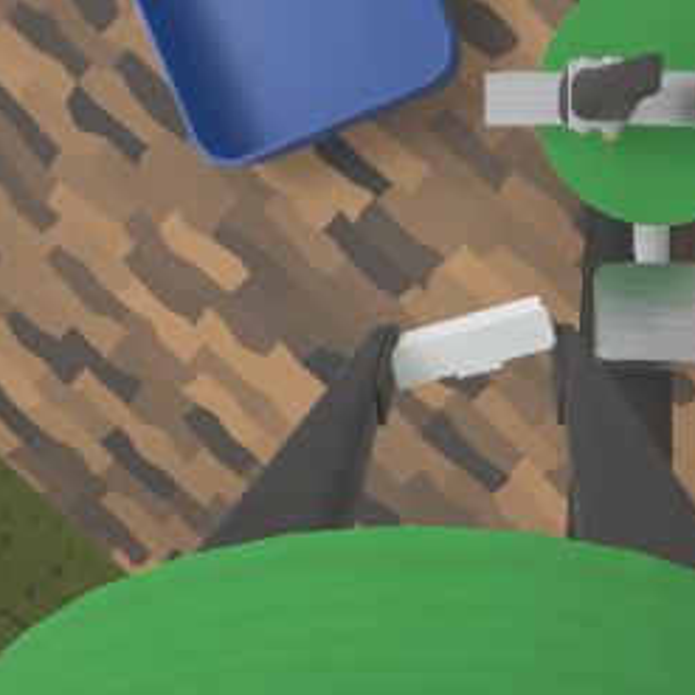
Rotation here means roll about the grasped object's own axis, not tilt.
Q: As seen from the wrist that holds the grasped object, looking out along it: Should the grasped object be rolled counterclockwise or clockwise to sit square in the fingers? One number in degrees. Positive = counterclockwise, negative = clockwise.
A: -15
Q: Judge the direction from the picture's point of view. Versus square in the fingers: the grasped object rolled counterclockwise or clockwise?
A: Counterclockwise
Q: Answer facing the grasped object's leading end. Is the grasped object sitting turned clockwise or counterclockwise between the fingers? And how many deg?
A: Clockwise, 15°
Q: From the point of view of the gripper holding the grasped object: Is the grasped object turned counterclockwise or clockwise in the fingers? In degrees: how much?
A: Counterclockwise, 15°
